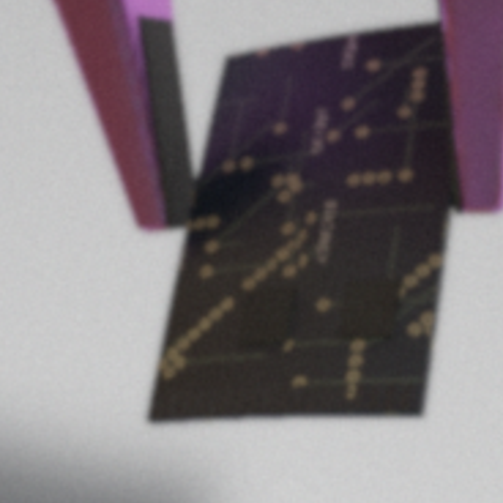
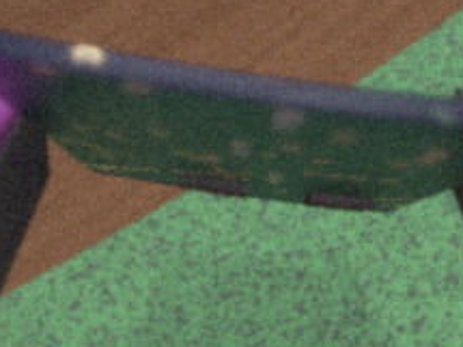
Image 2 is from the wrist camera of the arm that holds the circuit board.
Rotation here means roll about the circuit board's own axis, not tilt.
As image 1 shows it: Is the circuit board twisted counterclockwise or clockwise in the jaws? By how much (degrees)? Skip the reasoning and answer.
8° counterclockwise
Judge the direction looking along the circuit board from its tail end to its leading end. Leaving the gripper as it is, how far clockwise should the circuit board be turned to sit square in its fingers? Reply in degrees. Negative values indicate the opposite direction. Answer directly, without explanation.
-8
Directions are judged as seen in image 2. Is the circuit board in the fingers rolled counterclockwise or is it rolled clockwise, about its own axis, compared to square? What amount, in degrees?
8° clockwise
